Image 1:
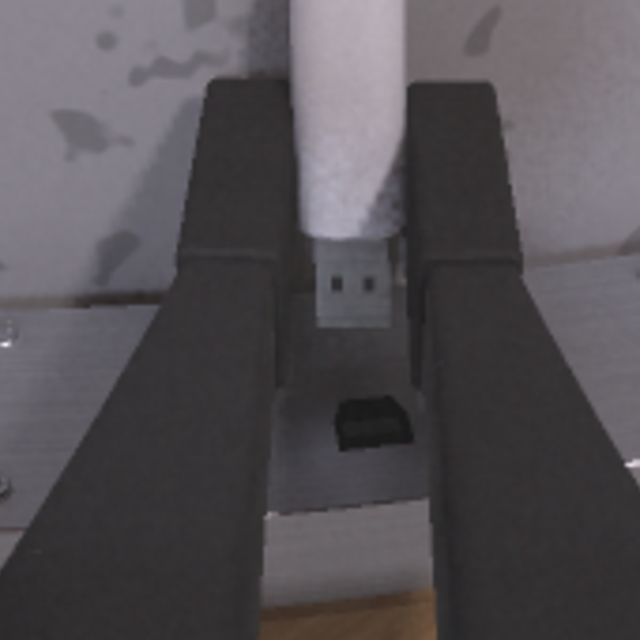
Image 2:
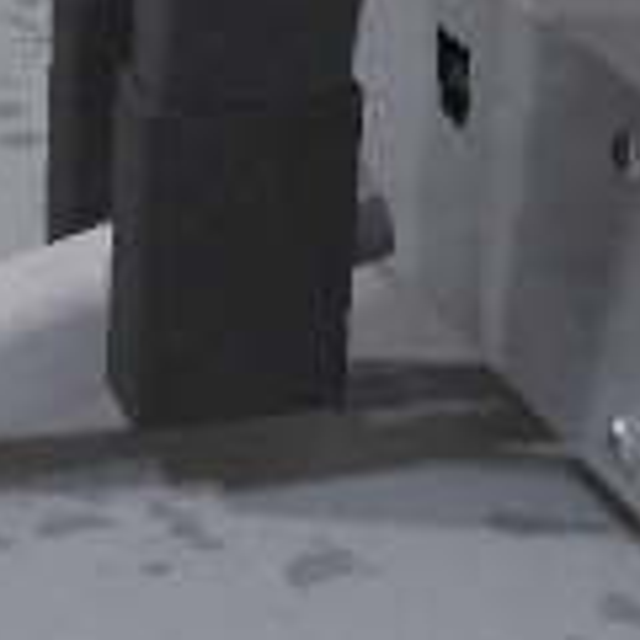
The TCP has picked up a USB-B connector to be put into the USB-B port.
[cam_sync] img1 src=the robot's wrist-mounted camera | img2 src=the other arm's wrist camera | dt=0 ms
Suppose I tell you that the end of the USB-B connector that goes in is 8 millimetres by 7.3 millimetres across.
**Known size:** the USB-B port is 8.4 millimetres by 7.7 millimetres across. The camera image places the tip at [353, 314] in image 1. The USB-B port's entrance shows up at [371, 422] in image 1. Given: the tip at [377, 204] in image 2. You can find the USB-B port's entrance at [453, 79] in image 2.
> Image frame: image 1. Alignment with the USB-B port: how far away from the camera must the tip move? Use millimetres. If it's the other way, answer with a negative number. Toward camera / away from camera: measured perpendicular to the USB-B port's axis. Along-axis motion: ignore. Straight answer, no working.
-10.5

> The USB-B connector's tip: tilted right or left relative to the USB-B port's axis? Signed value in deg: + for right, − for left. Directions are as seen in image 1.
2

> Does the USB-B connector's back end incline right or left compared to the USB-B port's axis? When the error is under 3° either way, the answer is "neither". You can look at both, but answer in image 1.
neither

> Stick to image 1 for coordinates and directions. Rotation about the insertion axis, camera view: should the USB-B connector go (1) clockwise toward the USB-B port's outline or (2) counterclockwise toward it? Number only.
2

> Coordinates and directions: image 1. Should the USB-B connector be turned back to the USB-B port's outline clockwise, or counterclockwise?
counterclockwise

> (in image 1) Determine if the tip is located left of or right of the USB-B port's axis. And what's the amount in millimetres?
left, 2.2 mm

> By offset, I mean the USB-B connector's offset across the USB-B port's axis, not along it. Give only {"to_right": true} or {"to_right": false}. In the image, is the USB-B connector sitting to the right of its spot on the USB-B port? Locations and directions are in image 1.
{"to_right": false}

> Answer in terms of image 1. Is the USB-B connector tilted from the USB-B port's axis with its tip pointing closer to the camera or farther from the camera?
closer

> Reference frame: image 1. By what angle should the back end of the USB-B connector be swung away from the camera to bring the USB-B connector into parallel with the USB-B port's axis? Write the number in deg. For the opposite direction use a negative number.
-16
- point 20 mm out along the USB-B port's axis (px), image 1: [374, 293]
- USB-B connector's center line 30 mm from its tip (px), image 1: [348, 65]
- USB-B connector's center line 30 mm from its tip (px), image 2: [54, 327]
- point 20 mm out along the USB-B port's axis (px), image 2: [233, 100]
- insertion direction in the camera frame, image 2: [0.93, -0.08, 0.36]
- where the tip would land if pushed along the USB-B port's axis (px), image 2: [453, 196]
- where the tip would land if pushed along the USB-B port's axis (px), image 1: [353, 357]
